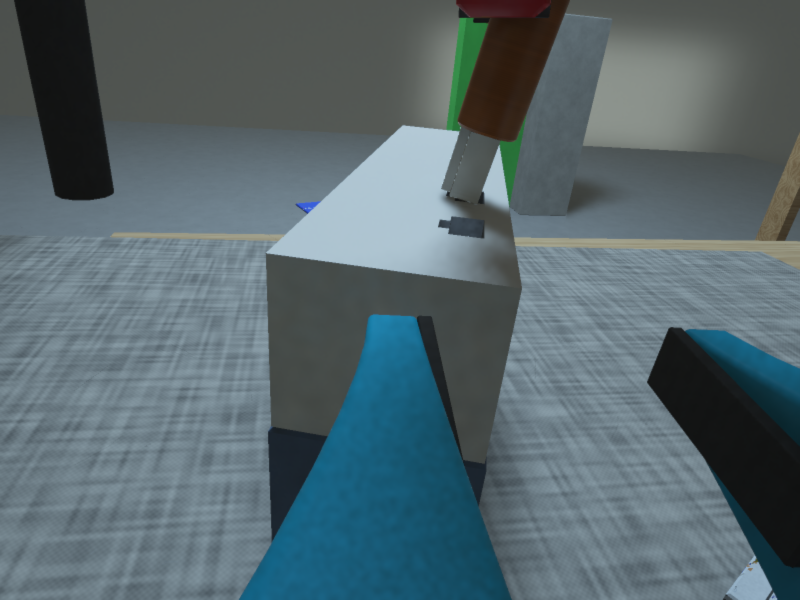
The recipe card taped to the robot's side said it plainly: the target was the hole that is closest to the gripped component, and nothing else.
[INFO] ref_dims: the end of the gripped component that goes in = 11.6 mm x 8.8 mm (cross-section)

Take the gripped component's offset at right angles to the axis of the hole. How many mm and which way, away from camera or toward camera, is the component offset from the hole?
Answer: 2.1 mm toward the camera.

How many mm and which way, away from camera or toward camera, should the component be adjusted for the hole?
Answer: 2.1 mm away from the camera.

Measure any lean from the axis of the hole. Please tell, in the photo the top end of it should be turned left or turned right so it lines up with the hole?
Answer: left

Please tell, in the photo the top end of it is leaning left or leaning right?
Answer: right

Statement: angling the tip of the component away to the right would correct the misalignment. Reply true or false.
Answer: true

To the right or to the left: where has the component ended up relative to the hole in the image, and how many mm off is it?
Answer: To the left, 1.5 mm

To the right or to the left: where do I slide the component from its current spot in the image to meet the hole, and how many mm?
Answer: To the right, 1.5 mm

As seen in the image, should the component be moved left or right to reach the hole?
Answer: Right
